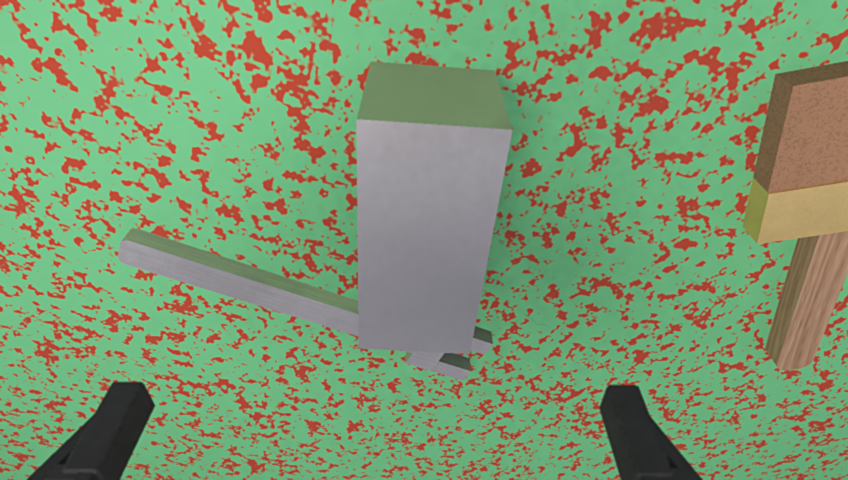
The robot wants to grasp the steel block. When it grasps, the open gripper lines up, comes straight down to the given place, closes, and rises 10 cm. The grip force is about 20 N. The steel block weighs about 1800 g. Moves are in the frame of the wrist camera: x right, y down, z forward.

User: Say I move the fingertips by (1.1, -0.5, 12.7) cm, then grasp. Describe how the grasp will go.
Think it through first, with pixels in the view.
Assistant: Open fingertips: (320, 302) and (532, 303)
Their height above the table: 1.8 cm
Way in: clear.
The fingers overlap it by 3.2 cm from their tips.
They meet a corner or a slope.
That's too steep for friction to hold.
Answer: It slips out as the fingers close.

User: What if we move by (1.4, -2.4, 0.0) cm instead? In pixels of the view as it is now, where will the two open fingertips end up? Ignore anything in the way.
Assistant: (214, 285) and (664, 288)

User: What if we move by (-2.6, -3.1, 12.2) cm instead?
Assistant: (235, 244) and (452, 246)

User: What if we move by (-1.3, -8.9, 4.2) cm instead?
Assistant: (180, 53) and (509, 55)
